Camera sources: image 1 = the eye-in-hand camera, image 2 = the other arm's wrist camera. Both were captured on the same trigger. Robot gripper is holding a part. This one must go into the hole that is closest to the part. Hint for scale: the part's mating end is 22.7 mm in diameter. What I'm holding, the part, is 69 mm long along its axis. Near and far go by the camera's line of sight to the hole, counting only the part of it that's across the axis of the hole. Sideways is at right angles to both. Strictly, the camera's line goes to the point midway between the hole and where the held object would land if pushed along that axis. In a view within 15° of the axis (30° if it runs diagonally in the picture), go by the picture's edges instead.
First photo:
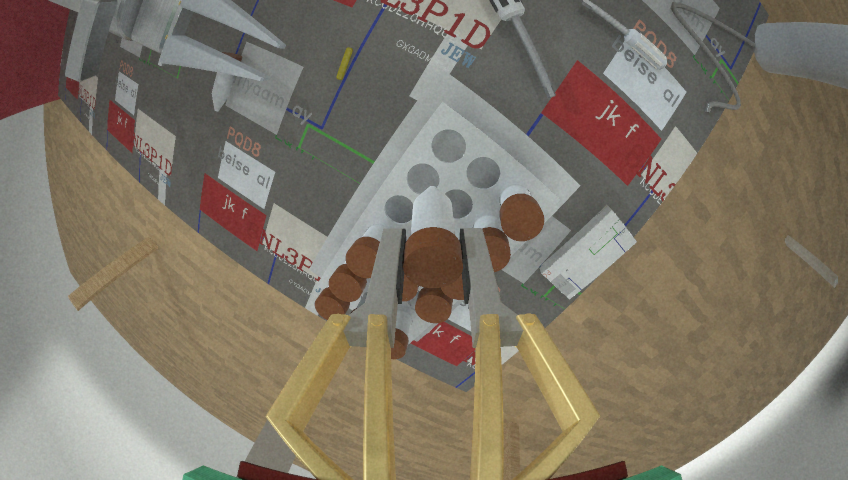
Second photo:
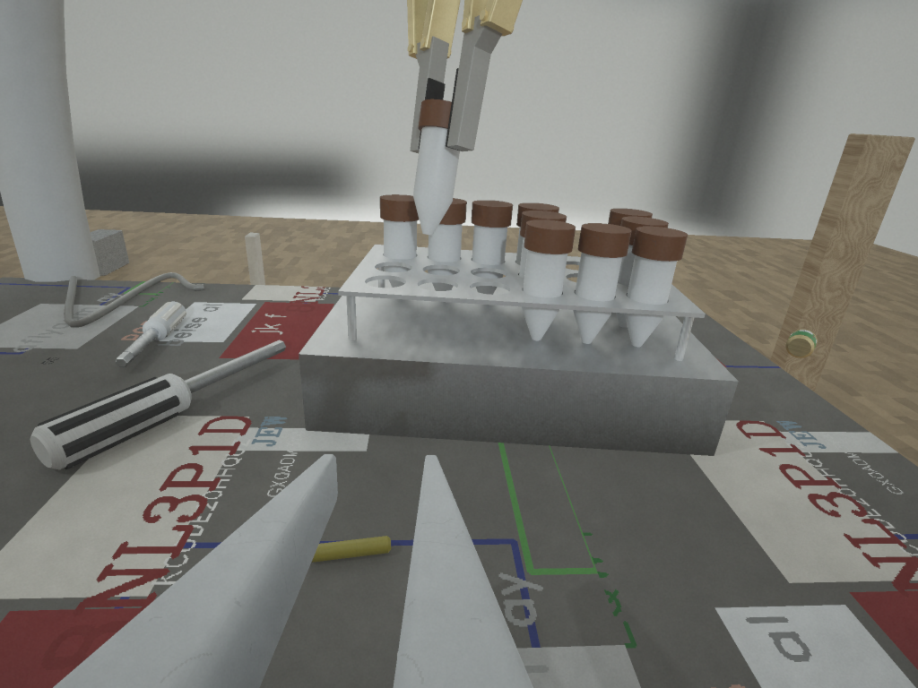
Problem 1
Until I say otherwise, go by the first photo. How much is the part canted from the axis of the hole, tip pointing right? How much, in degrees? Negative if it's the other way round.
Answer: -13
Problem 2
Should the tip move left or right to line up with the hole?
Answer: Left
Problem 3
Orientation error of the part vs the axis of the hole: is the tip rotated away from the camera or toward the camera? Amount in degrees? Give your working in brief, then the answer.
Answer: Tip at [432, 189]
50 mm back along its center line: [432, 240]
If it were straight, that would be at [418, 220]
The difference has a component of 12.5 px away from the camera
At about 1.82 px/mm, that's 12.5 / 1.82 = 6.9 mm
Its back end leans asin(6.9 / 50) = 8° that way, so its tip points toward the camera
So: 8° toward
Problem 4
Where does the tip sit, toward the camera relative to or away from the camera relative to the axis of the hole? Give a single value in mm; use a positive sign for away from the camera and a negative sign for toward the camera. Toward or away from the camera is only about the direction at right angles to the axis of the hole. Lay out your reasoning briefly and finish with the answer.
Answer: The first photo: tip at [432, 189], hole at [422, 179]
The second photo: tip at [427, 234], hole at [437, 284]
Let g be the gap along the axis, d the offset away from the first photo's camera, and s the offset to the right in the first photo
s ≈ 8.8 mm
In the first photo it looks 2.4 mm out along the axis: 0.32 g + 0.95 d - 0.06 s = 2.4
In the second photo it looks 28.5 mm out along the axis: 0.95 g + 0.03 d + 0.31 s = 28.5
Solving: g = 27.3 mm, d = -6.1 mm
So: -6.1
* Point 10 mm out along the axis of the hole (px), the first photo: [420, 183]
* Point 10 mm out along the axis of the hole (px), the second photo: [438, 268]
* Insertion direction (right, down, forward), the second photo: [-0.05, 0.91, 0.42]
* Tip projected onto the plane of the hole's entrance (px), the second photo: [426, 279]
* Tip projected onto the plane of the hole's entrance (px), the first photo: [437, 178]
